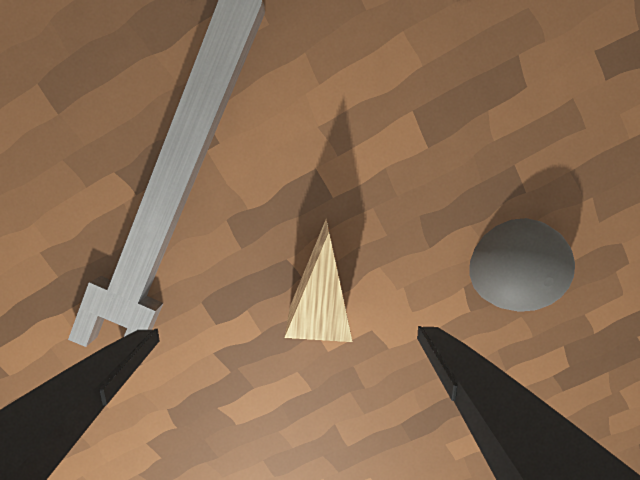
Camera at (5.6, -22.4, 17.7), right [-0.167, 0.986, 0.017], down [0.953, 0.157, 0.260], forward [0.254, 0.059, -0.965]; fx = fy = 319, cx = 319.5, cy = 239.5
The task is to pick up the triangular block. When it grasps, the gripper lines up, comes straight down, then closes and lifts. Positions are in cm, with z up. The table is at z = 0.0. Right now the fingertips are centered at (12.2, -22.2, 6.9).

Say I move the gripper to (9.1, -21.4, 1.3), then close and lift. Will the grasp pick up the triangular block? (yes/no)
yes

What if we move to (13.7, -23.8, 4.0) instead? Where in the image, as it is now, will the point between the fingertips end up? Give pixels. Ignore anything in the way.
(258, 322)

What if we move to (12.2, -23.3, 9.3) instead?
(249, 371)

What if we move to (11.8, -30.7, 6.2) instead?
(73, 282)

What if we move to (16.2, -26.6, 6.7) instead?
(171, 400)

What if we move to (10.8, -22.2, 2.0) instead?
(300, 258)

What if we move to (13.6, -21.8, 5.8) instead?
(297, 350)

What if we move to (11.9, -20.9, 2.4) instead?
(323, 284)

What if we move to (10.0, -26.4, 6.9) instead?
(182, 263)
